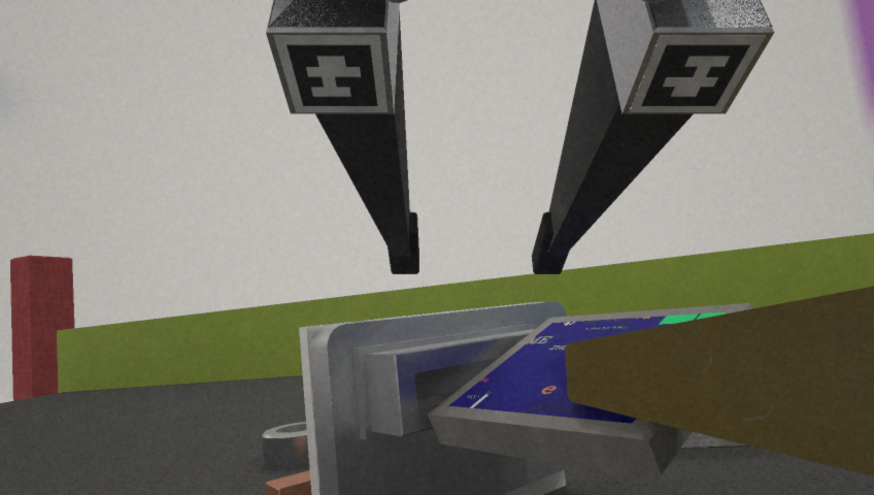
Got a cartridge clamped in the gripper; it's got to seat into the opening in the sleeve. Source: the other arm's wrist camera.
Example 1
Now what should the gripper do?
Turn the cartridge 21° clockwise, as seen from its tail end. Then slide it straight in.
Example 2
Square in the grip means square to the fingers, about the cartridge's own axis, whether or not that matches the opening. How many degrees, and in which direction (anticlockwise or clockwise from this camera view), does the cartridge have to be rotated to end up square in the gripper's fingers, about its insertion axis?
27°, clockwise
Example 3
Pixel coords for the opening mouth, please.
[493, 374]
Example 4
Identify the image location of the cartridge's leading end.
[498, 374]
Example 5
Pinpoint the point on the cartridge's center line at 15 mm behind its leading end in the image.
[535, 375]
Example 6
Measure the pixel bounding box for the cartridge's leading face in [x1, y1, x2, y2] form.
[429, 321, 554, 438]
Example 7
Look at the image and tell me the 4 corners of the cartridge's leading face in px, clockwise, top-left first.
[429, 415], [547, 321], [554, 340], [438, 438]
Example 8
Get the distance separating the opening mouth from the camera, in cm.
18.2 cm
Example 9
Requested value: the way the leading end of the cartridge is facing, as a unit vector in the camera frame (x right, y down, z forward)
[-0.62, 0.15, 0.77]
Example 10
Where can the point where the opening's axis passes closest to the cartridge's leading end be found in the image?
[498, 375]
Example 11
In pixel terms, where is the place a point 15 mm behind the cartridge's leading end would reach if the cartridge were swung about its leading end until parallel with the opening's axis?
[535, 375]
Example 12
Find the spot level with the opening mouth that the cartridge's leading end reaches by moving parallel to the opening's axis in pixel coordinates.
[493, 373]
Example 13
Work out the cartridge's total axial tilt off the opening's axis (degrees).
0
